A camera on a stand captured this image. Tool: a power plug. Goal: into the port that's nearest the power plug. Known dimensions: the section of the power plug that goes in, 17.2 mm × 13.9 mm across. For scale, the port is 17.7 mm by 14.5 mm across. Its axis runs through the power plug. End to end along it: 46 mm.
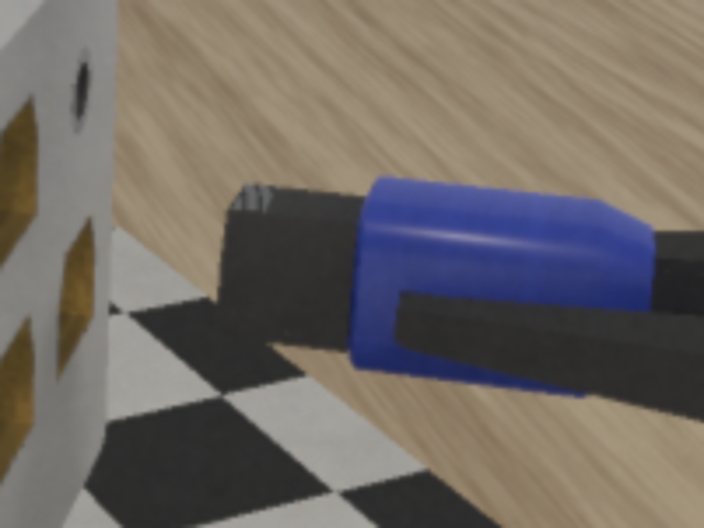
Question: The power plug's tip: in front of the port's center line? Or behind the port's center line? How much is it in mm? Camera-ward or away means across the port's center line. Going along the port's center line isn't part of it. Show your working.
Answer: Tip at [231, 254], port at [76, 292]
Gap along the axis ≈ 18.4 mm
Pushed straight in, it lands at [73, 236]
Its miss has a component of 9.8 px toward the viewer
Scale that way ≈ 1.82 px/mm
Offset = 9.8 / 1.82 = 5.4 mm
Answer: In front, 5.4 mm
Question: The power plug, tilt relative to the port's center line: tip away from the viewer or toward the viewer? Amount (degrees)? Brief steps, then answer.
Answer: If it were straight, the power plug would be seen about 82° from end-on
It's seen about 82° from end-on
Its back end leans 82 - 82 = 0°
Answer: 0 deg
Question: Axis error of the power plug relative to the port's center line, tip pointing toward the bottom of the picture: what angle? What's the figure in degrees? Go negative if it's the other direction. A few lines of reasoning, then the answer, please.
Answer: Tip at [231, 254]
30 mm back along its center line: [500, 286]
If it were straight, that would be at [500, 286]
The difference has a component of 0.1 px toward the bottom of the picture
At about 9.1 px/mm, that's 0.1 / 9.1 = 0.0 mm
Its back end leans asin(0.0 / 30) = 0° that way
Answer: 0
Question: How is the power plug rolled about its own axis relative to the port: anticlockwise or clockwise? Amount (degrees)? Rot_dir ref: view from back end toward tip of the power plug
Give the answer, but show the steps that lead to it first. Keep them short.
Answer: Across its tip, its midline runs from [227, 313] to [235, 195]
Matched to the port, that would run from [228, 310] to [234, 197]
So it's rolled about 8° clockwise
Answer: Clockwise, 8 deg
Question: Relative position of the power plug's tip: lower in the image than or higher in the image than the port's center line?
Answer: Higher
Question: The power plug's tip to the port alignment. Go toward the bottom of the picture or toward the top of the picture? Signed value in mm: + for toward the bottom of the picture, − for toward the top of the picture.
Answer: 6.4
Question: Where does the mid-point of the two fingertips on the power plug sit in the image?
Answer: [408, 283]
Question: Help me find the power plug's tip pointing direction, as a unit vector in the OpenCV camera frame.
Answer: [-0.97, -0.10, 0.22]
